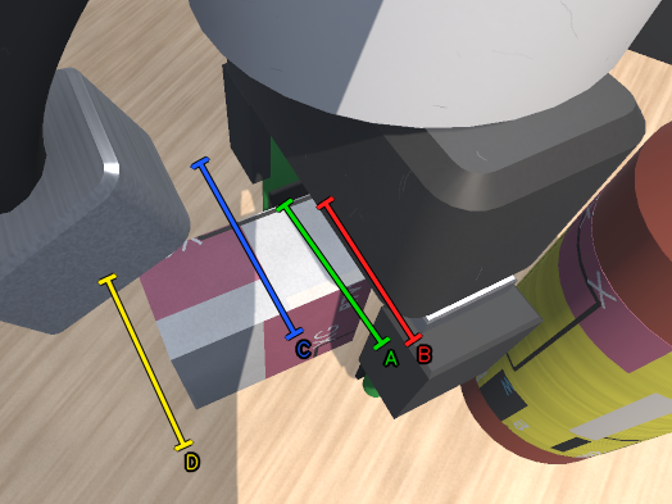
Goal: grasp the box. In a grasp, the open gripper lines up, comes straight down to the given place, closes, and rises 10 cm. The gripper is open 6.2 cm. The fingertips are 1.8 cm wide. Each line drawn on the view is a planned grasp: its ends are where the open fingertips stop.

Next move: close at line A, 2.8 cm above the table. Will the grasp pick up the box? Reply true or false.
true
